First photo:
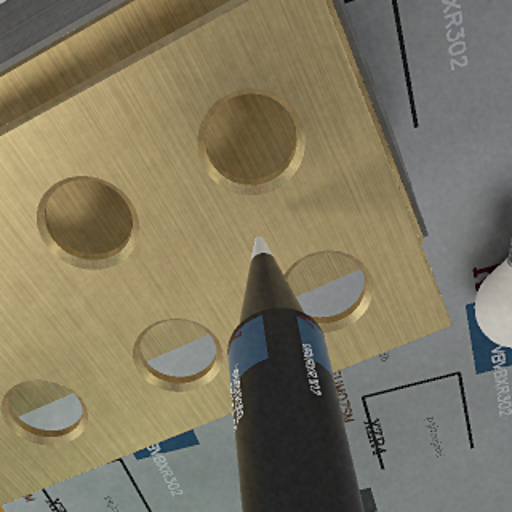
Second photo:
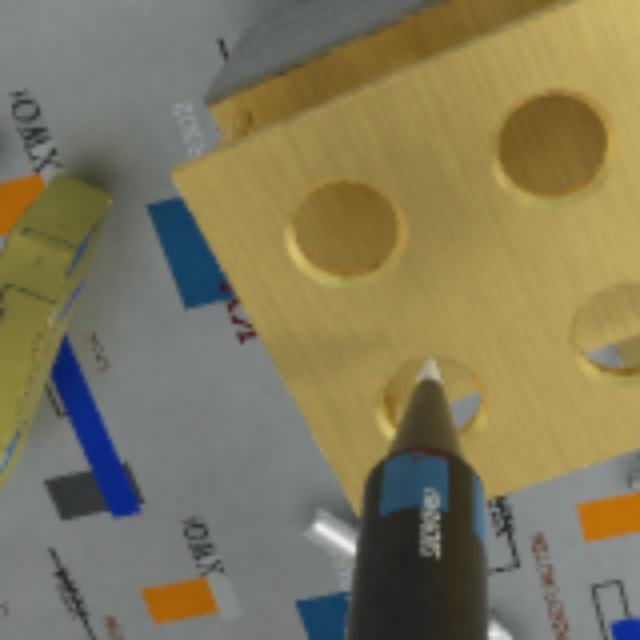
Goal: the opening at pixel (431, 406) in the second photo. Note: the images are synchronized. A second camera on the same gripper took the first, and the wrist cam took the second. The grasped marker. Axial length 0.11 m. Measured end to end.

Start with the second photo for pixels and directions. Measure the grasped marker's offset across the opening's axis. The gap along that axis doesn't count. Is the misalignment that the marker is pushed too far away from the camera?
No
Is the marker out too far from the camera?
No
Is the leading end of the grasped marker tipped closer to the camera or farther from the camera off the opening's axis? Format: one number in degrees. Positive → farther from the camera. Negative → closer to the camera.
0
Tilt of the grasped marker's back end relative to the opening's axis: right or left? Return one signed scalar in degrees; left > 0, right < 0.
2
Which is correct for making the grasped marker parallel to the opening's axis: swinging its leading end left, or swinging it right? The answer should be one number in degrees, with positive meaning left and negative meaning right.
2
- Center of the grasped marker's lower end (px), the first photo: (259, 240)
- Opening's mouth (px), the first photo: (251, 144)
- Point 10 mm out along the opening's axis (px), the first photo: (252, 165)
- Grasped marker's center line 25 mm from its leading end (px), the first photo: (269, 304)
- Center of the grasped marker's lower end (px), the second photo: (430, 363)
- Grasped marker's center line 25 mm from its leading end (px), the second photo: (426, 440)
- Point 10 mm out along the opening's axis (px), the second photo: (432, 435)
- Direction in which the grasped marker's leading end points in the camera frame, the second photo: [0.08, -0.38, 0.92]
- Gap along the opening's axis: 11 mm
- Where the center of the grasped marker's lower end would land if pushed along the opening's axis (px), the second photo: (429, 334)
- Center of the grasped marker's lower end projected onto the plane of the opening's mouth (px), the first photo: (257, 215)
